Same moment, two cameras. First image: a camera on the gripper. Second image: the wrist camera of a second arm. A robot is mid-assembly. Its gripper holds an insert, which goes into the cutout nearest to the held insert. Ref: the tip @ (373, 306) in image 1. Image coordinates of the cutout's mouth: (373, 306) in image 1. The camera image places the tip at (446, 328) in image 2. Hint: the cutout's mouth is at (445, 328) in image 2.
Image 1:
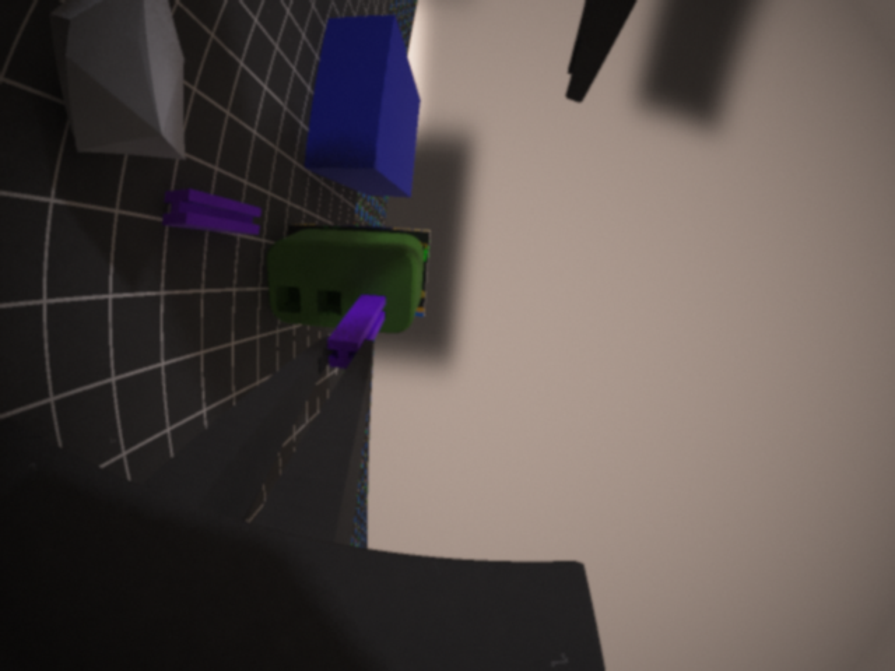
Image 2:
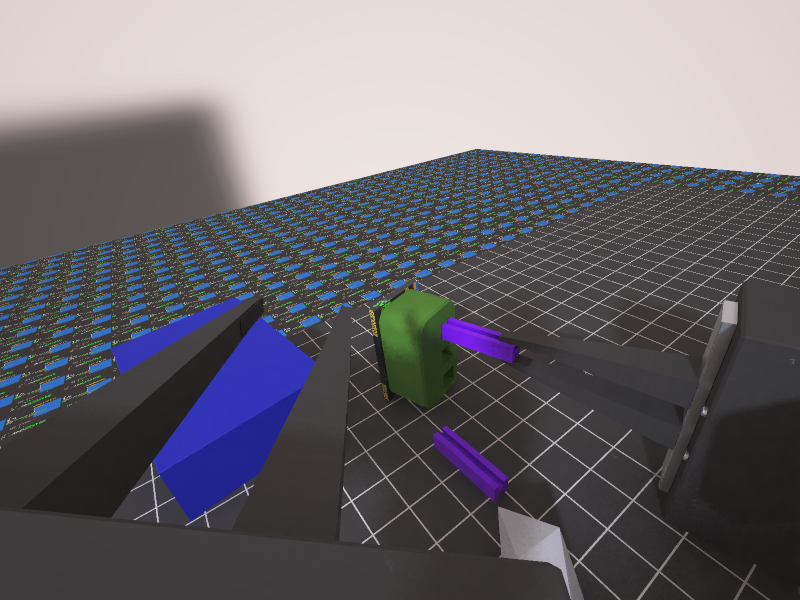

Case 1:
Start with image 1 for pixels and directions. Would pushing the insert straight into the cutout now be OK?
Yes. It's lined up and straight, so slide it straight in.
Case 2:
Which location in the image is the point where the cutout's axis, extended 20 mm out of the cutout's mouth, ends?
(364, 320)
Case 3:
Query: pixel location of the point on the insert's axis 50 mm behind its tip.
(348, 345)
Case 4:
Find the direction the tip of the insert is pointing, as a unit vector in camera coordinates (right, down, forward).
[0.05, -0.41, 0.91]
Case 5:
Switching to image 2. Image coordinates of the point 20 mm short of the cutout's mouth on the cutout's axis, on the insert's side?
(467, 335)
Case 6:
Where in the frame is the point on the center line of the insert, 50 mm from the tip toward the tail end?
(504, 347)
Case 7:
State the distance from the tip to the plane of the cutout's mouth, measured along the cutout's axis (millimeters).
0 mm
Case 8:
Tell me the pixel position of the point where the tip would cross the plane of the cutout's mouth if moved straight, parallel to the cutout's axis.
(445, 328)
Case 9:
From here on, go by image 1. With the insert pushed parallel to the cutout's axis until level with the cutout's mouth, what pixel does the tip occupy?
(373, 306)
